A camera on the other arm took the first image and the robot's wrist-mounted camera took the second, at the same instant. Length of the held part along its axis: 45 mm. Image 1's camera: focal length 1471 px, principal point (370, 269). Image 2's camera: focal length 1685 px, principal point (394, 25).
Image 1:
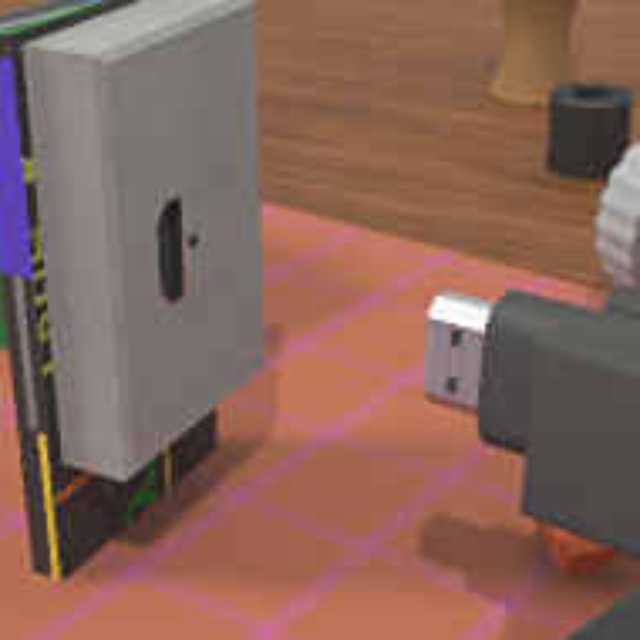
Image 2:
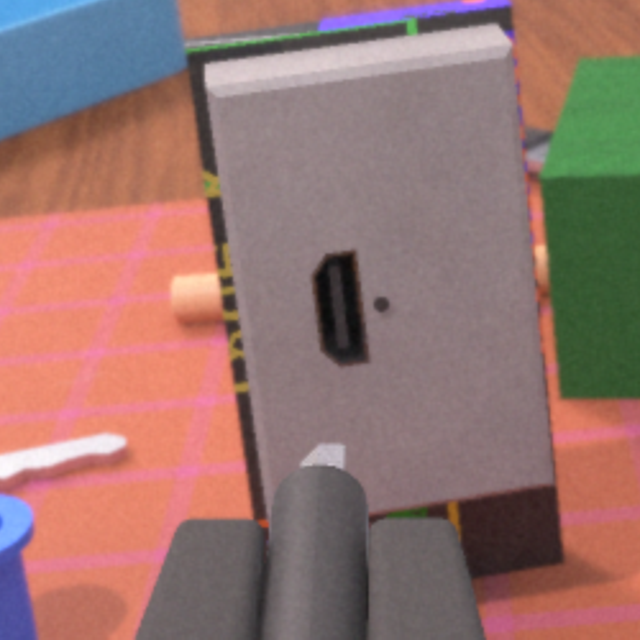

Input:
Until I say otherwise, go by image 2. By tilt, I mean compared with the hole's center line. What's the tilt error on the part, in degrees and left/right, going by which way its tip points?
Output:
6° right
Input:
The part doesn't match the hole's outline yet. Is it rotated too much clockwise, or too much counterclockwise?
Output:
It's rotated too much clockwise.
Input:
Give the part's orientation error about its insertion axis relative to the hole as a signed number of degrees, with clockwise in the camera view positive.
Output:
7°
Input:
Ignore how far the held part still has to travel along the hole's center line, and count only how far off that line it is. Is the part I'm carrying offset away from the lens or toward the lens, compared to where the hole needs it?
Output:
It's offset away from the lens.
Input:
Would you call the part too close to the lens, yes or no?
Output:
No
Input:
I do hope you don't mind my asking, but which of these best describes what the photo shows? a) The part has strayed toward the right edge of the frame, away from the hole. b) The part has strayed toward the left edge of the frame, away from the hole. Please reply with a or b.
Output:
b
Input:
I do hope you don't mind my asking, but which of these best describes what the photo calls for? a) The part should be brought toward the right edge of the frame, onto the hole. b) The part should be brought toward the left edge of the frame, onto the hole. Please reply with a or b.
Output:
a
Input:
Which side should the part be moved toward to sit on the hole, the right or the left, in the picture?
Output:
right
